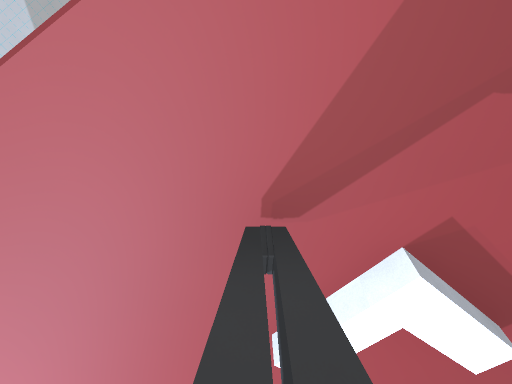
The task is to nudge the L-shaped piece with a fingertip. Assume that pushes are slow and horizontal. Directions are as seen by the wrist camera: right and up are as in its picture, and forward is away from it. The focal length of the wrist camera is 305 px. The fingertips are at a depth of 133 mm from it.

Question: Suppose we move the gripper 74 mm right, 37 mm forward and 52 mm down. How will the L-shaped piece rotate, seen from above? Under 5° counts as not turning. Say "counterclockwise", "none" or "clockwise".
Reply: none
